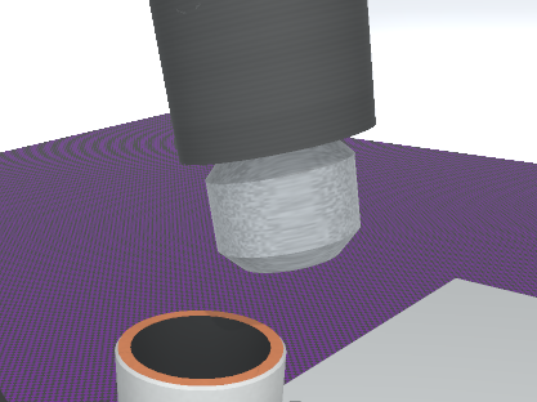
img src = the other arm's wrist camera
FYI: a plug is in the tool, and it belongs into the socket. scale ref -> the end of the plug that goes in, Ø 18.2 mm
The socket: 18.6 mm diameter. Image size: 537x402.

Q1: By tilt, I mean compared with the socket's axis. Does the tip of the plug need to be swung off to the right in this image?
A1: No.

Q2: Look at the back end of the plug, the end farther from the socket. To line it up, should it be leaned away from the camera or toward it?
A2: Toward it

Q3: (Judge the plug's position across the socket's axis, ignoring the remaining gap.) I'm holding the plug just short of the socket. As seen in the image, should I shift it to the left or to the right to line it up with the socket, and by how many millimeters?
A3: To the left, 11.2 mm

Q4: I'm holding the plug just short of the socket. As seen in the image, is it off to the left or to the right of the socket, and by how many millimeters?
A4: To the right, 11.2 mm

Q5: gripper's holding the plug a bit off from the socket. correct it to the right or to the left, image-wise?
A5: to the left

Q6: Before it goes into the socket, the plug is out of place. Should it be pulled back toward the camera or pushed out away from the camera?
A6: Pulled back

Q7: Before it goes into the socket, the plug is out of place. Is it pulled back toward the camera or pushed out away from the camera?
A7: Pushed out
